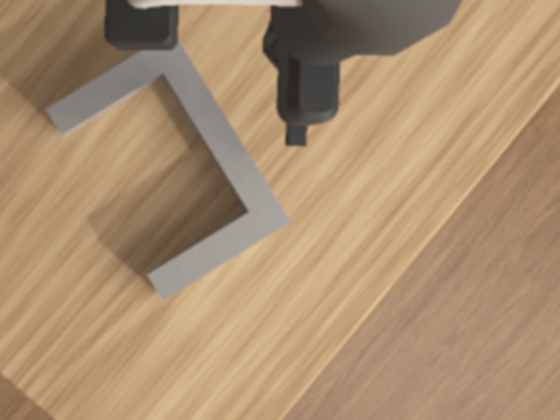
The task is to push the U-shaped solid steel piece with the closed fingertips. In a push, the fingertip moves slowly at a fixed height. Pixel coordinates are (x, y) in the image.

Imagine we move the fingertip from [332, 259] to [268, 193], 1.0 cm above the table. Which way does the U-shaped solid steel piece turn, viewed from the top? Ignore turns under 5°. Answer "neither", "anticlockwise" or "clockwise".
neither
